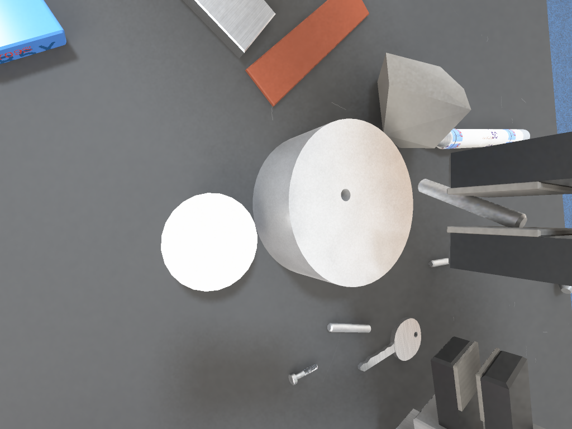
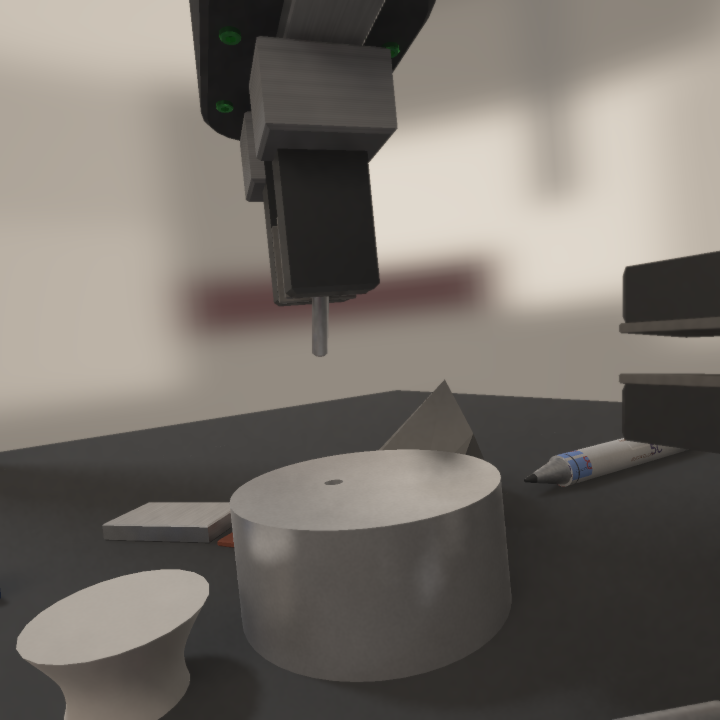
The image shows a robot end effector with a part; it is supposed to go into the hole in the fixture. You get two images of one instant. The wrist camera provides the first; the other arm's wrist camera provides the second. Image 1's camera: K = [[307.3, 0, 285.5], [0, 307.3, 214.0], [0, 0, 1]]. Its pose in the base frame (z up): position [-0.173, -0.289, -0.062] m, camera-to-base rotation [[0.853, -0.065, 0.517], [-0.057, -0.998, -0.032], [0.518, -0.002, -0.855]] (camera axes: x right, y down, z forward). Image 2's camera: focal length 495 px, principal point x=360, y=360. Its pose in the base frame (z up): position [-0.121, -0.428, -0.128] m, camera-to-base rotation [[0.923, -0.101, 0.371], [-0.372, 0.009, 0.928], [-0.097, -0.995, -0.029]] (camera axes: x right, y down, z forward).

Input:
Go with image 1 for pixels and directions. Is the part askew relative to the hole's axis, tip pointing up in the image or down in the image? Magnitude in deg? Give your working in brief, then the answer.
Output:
Tip at x=421, y=184
30 mm back along its center line: x=511, y=219
If it were straight, that would be at x=521, y=175
The difference has a component of 43.2 px down in the image
At about 3.68 px/mm, that's 43.2 / 3.68 = 11.7 mm
Its tail end leans asin(11.7 / 30) = 23° that way, so its tip points up in the image
Answer: Up, 23 degrees

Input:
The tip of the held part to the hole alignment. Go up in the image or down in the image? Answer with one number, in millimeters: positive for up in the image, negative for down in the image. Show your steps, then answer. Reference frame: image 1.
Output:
Tip at x=421, y=184, hole at x=345, y=195
Gap along the axis ≈ 38.8 mm
Pushed straight in, it lands at x=345, y=191
Its miss has a component of 3.1 px up in the image
Scale that way ≈ 2.18 px/mm
Offset = 3.1 / 2.18 = 1.4 mm
Answer: -1.4
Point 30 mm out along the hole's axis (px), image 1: x=400, y=190
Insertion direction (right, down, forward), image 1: [-0.52, 0.00, 0.86]
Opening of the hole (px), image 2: x=333, y=482
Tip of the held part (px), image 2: x=319, y=354
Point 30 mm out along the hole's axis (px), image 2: x=323, y=383
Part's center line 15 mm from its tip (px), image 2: x=320, y=307
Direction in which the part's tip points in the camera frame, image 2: [-0.04, 0.92, 0.40]
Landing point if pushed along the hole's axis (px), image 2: x=332, y=481

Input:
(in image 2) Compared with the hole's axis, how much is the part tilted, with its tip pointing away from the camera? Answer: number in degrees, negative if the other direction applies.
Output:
22

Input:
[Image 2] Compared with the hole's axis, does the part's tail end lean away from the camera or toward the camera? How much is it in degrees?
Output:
Toward, 22 degrees

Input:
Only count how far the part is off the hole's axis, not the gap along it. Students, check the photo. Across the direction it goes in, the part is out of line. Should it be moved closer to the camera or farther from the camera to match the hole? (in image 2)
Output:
Closer

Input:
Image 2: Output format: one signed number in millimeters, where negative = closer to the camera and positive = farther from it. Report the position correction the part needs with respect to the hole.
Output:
-1.4
